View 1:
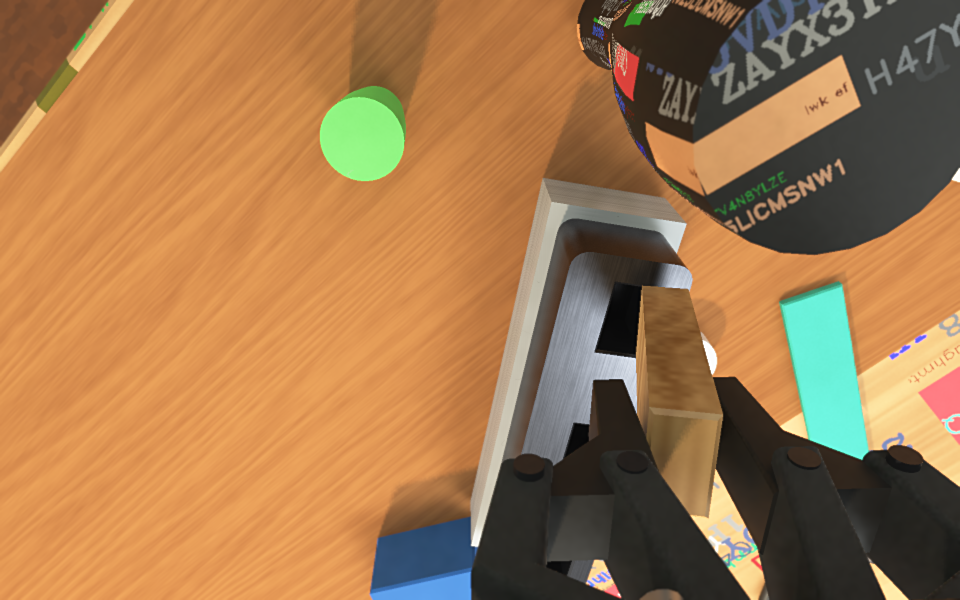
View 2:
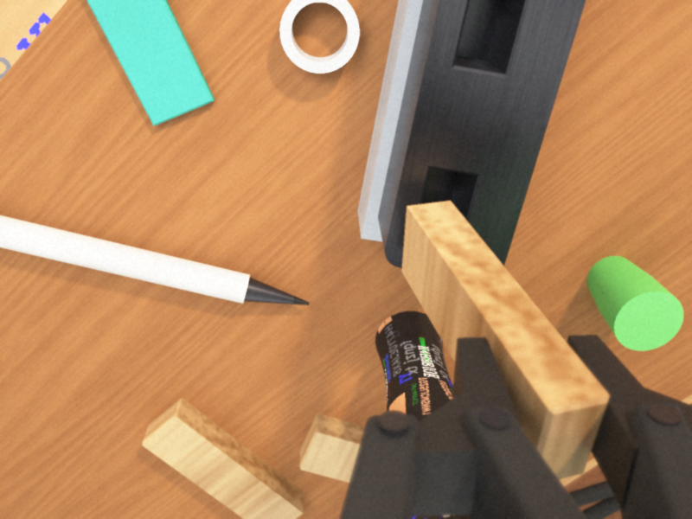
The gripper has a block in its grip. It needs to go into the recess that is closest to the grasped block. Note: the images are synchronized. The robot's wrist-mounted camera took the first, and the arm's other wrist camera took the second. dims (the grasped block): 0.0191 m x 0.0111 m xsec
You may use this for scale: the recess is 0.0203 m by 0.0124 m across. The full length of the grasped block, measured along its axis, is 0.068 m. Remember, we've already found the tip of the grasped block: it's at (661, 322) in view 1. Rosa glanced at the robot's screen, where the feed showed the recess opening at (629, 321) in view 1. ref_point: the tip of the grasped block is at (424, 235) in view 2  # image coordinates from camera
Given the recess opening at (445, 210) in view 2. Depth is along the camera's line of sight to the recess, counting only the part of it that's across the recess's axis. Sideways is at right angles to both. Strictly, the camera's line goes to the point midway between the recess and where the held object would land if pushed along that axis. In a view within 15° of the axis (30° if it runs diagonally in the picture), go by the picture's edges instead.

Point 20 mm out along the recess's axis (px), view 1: (648, 362)
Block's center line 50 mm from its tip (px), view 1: (673, 414)
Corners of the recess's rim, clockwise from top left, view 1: (616, 284), (662, 291), (640, 356), (597, 350)
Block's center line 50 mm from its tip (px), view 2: (519, 373)
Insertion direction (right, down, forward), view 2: [-0.03, -0.43, 0.90]
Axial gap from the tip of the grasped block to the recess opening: 7.3 mm
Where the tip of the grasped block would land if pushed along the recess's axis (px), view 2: (420, 224)
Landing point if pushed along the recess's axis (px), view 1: (653, 308)
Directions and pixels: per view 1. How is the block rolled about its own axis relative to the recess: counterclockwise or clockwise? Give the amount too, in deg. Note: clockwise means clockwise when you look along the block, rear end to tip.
Counterclockwise, 10 degrees
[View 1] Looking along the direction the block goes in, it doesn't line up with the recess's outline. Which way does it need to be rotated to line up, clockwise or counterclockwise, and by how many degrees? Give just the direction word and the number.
clockwise 10
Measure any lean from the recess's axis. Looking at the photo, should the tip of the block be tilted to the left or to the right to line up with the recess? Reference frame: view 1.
To the left.
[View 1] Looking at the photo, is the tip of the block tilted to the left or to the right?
To the right.
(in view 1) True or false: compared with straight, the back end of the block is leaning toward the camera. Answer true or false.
true
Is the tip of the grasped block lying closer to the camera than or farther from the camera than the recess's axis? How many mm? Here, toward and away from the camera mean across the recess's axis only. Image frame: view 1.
Closer, 0.3 mm
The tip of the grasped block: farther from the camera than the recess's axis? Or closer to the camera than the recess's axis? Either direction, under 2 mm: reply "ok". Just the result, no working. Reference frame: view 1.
ok
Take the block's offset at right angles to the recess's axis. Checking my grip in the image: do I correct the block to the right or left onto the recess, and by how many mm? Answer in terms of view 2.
Right, 7.1 mm
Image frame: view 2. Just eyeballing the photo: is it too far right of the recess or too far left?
It's too far left.
